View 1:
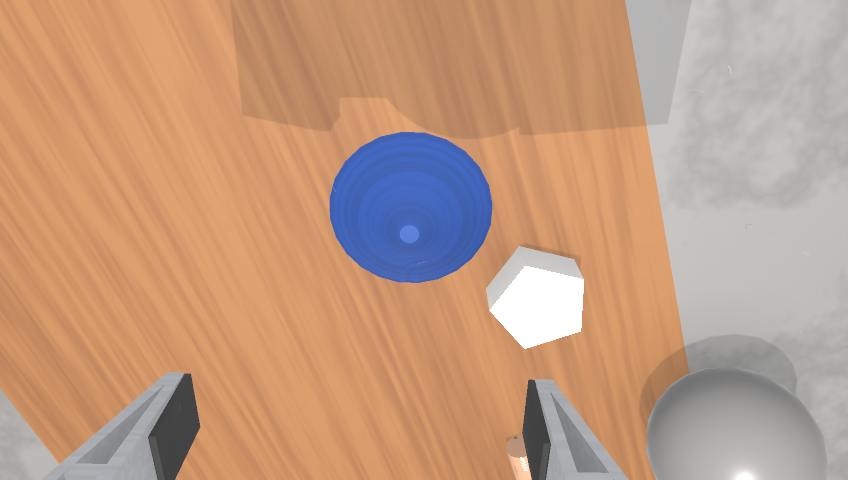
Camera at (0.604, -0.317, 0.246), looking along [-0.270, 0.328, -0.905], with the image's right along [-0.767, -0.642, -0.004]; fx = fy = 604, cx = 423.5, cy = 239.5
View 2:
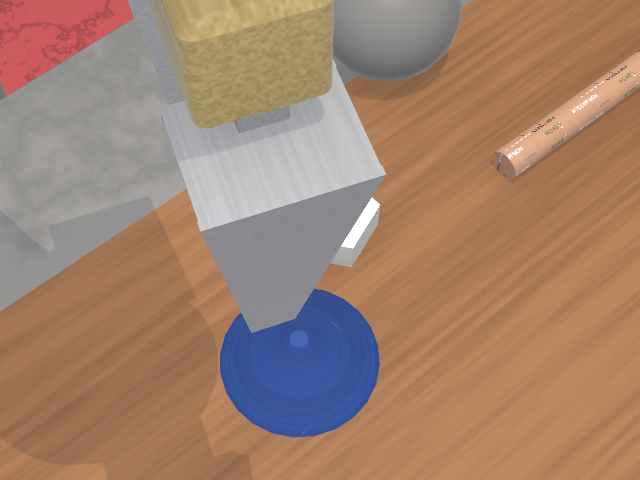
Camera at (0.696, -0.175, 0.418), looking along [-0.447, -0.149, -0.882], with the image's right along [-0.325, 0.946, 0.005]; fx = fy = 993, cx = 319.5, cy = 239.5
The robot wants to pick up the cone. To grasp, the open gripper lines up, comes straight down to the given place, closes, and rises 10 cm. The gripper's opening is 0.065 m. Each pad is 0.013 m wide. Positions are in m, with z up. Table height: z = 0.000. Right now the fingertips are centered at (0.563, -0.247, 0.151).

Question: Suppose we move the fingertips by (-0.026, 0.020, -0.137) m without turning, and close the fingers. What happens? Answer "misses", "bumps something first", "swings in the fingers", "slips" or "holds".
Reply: slips
